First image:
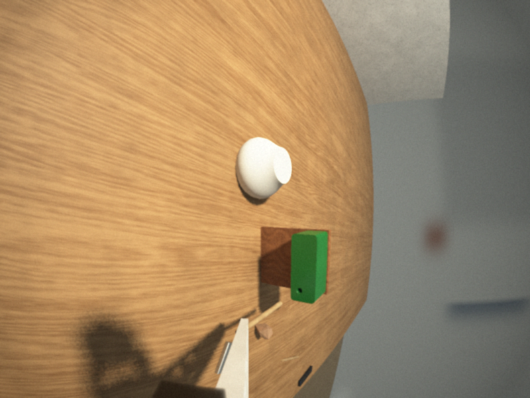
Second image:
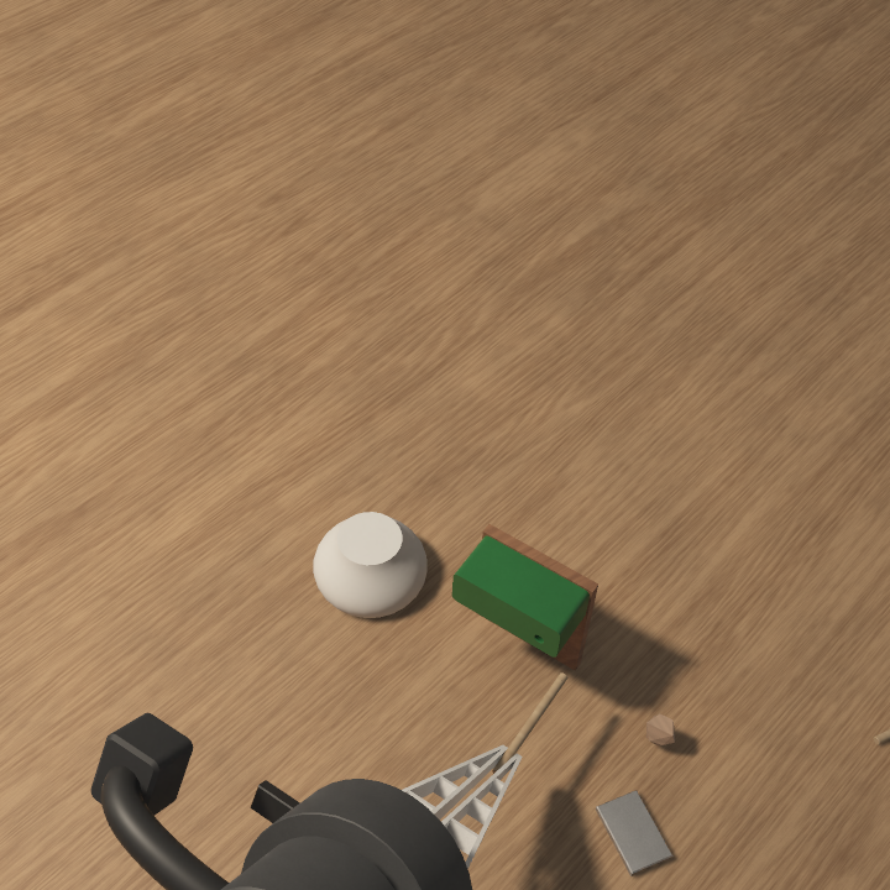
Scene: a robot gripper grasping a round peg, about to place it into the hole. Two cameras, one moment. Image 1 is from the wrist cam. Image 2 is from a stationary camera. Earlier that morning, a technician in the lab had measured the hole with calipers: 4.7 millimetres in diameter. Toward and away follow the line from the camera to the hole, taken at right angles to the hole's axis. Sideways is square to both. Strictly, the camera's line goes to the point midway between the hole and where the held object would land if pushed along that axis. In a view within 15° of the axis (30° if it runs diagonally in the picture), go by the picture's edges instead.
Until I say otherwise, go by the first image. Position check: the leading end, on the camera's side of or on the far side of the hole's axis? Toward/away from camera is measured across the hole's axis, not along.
Far side
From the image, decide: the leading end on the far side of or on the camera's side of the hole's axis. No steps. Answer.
Far side
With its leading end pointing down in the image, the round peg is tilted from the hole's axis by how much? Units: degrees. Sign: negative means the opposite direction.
-1
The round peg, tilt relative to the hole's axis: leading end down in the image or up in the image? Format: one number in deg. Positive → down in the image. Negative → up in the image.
-1
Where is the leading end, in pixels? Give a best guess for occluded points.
[280, 303]
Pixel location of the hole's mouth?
[299, 290]
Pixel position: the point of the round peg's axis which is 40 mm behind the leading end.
[254, 321]
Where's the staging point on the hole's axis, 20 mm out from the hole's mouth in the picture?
[288, 299]
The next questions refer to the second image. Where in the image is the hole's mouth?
[538, 639]
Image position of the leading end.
[564, 675]
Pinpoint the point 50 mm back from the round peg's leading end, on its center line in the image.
[508, 755]
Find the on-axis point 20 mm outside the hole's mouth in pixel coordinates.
[516, 670]
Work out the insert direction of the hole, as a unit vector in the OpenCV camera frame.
[0.55, -0.63, 0.54]
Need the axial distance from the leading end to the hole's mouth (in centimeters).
0.02 cm
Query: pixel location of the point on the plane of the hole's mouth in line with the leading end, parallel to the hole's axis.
[564, 675]
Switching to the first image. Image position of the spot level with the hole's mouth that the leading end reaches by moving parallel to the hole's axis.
[280, 303]
